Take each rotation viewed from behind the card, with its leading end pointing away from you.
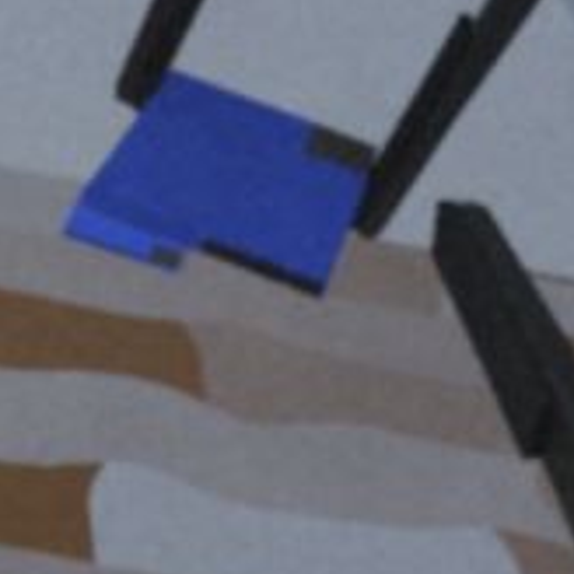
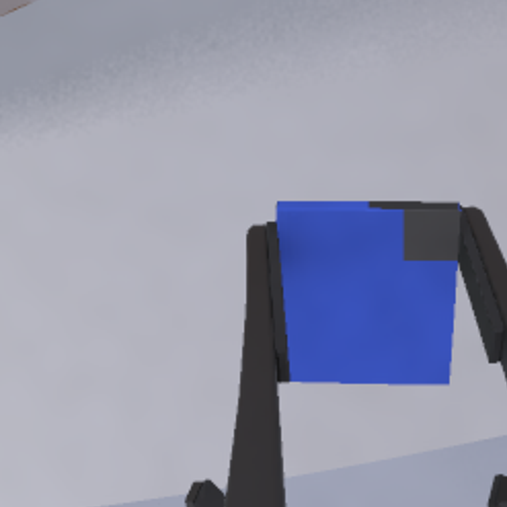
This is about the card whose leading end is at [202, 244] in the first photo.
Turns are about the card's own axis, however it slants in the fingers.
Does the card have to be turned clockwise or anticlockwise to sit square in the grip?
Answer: anticlockwise
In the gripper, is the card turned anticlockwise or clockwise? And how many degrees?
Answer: 9 degrees clockwise
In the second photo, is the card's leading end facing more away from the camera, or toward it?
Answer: away
